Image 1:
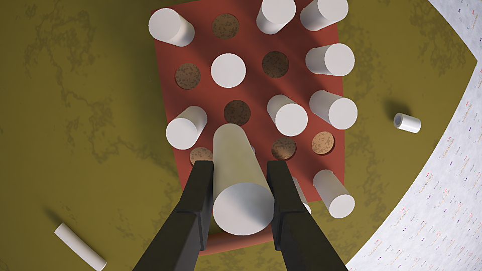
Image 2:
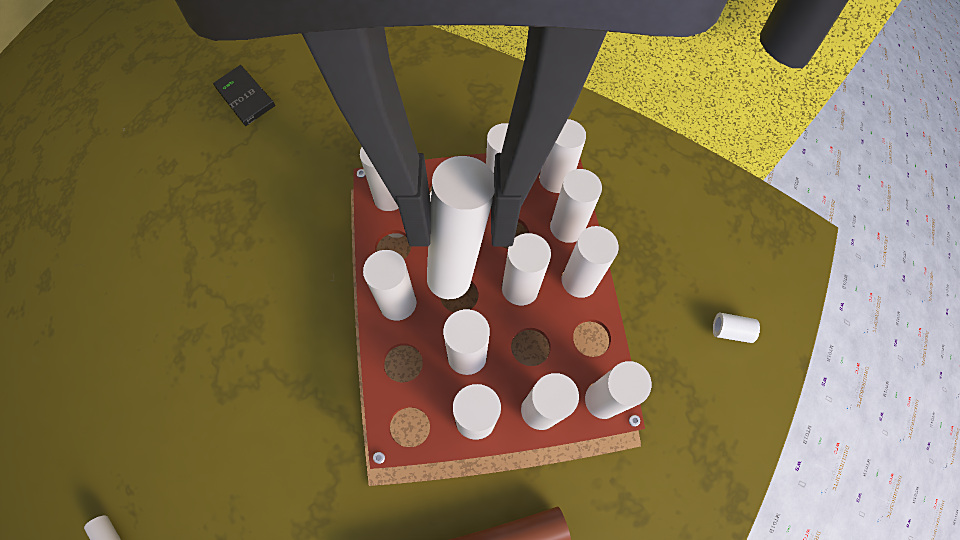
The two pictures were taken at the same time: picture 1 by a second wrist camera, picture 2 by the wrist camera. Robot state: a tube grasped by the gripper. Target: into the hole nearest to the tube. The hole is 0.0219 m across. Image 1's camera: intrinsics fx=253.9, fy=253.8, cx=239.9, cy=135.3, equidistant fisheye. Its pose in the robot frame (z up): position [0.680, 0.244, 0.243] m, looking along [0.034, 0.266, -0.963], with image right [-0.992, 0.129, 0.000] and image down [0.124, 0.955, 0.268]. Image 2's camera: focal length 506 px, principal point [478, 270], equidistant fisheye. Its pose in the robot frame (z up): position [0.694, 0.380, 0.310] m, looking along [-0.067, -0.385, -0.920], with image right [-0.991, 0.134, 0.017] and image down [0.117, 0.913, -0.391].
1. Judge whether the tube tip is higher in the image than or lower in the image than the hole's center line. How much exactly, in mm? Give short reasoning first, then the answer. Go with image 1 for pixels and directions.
Tip at [229, 139], hole at [237, 113]
Gap along the axis ≈ 44.6 mm
Pushed straight in, it lands at [232, 123]
Its miss has a component of 10.3 px down in the image
Scale that way ≈ 1.21 px/mm
Offset = 10.3 / 1.21 = 8.5 mm
=> Lower, 8.5 mm
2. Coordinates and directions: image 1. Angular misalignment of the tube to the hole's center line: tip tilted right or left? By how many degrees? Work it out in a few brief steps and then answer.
Tip at [229, 139]
50 mm back along its center line: [236, 169]
If it were straight, that would be at [225, 169]
The difference has a component of 10.6 px right
At about 2.19 px/mm, that's 10.6 / 2.19 = 4.8 mm
Its rear end leans asin(4.8 / 50) = 6° that way, so its tip points left
=> Left, 6°
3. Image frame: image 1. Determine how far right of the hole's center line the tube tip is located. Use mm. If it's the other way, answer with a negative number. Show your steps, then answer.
Tip at [229, 139], hole at [237, 113]
Gap along the axis ≈ 44.6 mm
Pushed straight in, it lands at [232, 123]
Its miss has a component of 5.1 px left
Scale that way ≈ 1.24 px/mm
Offset = 5.1 / 1.24 = 4.1 mm
=> -4.1
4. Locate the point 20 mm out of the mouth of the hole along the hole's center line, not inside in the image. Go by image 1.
[236, 118]
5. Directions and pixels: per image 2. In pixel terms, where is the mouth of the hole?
[459, 294]
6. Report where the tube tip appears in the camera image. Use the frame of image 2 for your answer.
[448, 279]
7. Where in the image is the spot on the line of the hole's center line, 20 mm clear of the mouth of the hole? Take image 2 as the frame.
[458, 281]
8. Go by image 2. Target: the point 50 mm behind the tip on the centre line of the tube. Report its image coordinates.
[456, 231]
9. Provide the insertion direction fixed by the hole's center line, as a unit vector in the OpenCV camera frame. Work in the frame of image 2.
[-0.02, 0.39, 0.92]
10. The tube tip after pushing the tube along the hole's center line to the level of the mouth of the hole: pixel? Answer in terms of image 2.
[451, 309]
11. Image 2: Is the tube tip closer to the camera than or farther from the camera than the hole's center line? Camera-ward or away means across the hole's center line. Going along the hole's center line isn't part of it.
Closer
